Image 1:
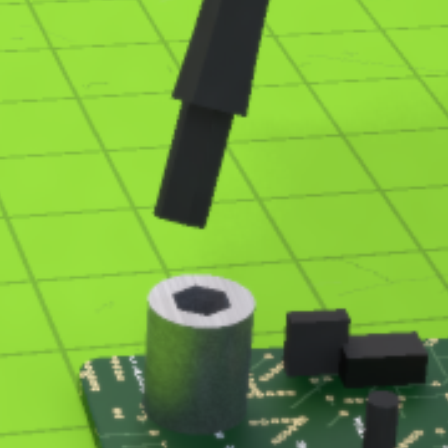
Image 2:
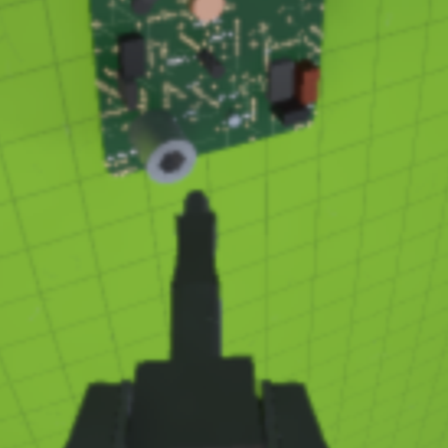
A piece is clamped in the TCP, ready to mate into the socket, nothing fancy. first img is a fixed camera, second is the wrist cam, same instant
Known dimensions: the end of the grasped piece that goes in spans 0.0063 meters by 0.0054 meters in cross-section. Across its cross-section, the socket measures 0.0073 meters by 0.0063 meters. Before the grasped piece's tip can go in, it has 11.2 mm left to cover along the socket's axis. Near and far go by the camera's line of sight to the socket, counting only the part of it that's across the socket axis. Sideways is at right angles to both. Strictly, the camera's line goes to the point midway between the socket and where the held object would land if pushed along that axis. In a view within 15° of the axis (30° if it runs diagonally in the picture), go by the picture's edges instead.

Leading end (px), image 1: [178, 222]
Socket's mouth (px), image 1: [201, 300]
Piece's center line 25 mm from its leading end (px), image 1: [234, 6]
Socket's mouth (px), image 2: [172, 162]
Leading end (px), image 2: [196, 200]
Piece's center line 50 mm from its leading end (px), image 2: [196, 319]
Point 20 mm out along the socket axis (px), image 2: [204, 213]
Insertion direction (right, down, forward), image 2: [-0.38, -0.52, 0.77]
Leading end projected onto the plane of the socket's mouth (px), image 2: [178, 172]
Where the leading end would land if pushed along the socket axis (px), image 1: [173, 308]

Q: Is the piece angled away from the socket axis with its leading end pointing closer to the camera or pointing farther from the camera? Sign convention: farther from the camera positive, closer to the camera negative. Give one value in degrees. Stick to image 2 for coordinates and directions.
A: 24

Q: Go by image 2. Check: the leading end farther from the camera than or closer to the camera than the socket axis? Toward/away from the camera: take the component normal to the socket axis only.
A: Farther

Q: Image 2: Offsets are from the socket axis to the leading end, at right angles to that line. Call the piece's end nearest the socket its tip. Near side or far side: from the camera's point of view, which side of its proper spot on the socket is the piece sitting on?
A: Far side

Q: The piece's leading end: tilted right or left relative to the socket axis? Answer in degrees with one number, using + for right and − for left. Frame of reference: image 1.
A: -11
